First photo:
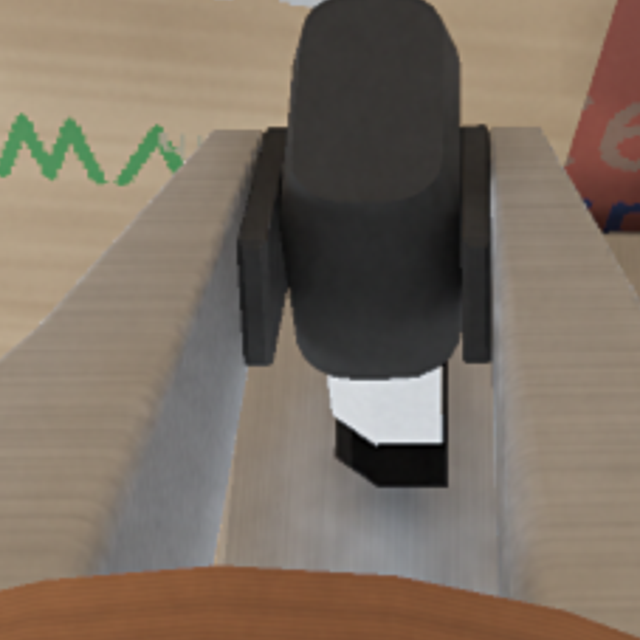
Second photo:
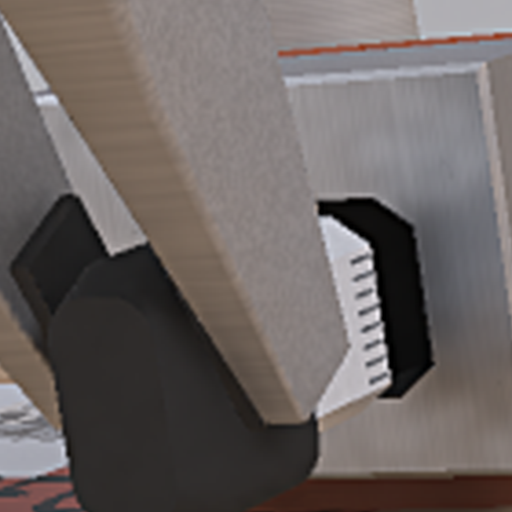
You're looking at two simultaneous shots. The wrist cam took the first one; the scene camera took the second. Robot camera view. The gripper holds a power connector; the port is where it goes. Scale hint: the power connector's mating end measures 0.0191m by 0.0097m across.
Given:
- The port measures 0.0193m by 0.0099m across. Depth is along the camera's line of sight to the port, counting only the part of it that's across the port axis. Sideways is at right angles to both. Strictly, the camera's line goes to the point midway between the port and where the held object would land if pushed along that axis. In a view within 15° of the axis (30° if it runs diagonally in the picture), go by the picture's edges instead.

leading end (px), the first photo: (389, 348)
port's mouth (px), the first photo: (392, 389)
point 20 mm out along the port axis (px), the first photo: (384, 274)
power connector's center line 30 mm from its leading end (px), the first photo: (374, 149)
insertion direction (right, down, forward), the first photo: [0.00, 0.68, 0.73]
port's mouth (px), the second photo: (377, 298)
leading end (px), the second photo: (337, 315)
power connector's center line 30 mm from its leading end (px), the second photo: (159, 392)
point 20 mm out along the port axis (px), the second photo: (266, 345)
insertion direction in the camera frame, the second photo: [0.41, -0.19, 0.89]
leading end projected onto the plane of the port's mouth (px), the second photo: (378, 298)
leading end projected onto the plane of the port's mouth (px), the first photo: (392, 389)
